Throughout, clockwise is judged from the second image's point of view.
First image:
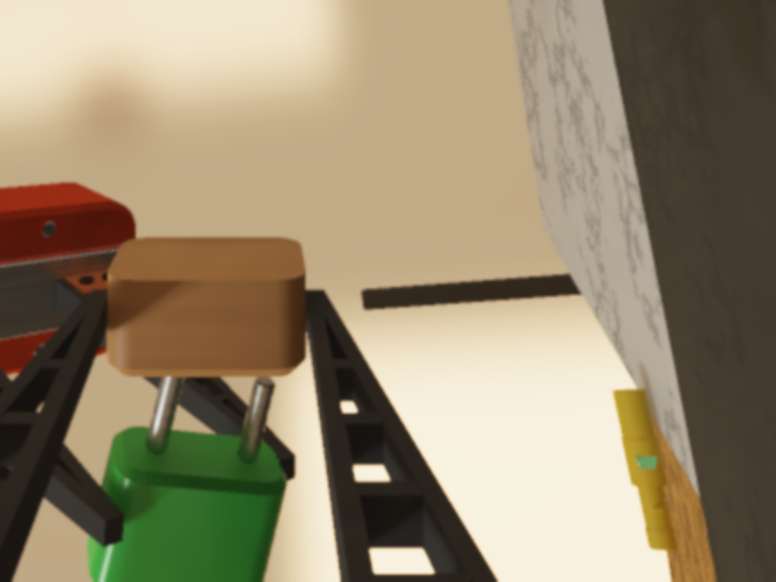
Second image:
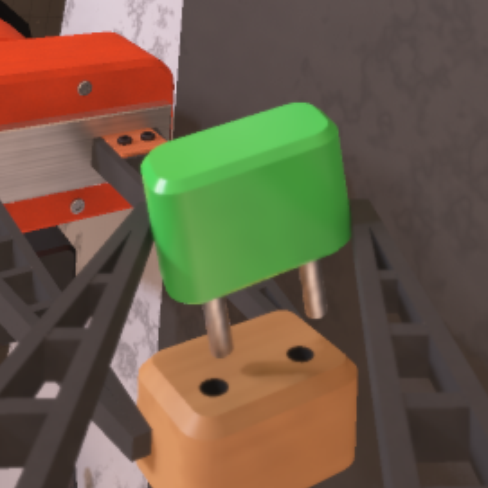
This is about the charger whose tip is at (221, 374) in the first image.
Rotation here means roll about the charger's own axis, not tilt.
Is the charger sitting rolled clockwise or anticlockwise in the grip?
Anticlockwise
